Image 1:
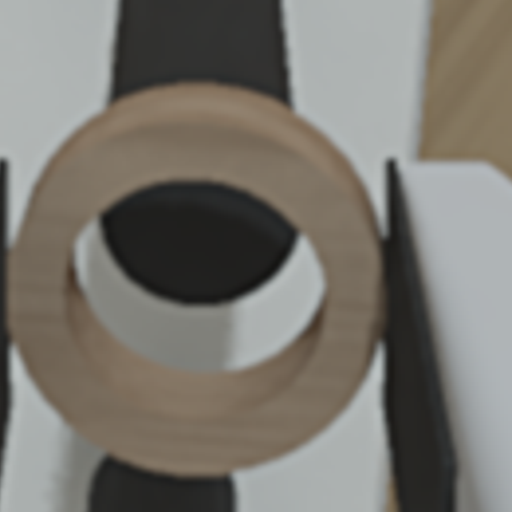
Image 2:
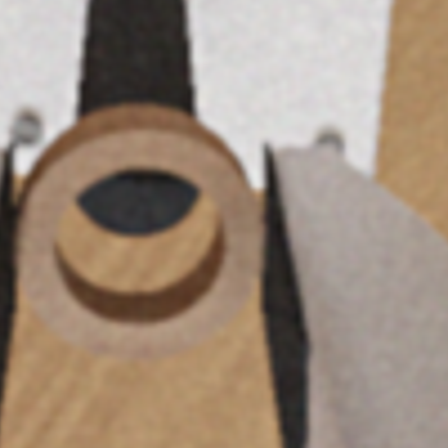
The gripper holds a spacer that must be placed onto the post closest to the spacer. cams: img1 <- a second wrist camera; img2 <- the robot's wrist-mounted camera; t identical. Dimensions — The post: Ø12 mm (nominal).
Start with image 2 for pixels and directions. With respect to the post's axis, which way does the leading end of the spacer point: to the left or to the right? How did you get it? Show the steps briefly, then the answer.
Leading end at [135, 216]
10 mm back along its center line: [144, 273]
If it were straight, that would be at [135, 272]
The difference has a component of 9.3 px to the right
At about 12.88 px/mm, that's 9.3 / 12.88 = 0.7 mm
Its back end leans asin(0.7 / 10) = 4° that way, so its leading end points to the left
So: left
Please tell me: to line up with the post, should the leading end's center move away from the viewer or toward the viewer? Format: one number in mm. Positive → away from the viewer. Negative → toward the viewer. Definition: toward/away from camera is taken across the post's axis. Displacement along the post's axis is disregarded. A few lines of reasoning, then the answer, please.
Image 2: leading end at [135, 216], post at [136, 175]
Image 1: leading end at [201, 256], post at [201, 212]
Let g be the gap along the axis, d the offset away from image 2's camera, and s the offset to the right in image 2
s ≈ 0.0 mm
In image 2 it looks 3.4 mm out along the axis: 0.4 g + 0.91 d = 3.4
In image 1 it looks 2.4 mm out along the axis: 0.41 g - 0.91 d - 0.01 s = 2.4
Solving: g = 7.2 mm, d = 0.6 mm
So: -0.6
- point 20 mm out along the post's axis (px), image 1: [201, 377]
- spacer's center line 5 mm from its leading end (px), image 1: [194, 296]
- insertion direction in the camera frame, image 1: [0.00, -0.22, 0.98]
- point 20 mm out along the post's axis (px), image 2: [135, 284]
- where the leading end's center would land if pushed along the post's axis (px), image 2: [135, 181]
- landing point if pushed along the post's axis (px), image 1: [201, 203]
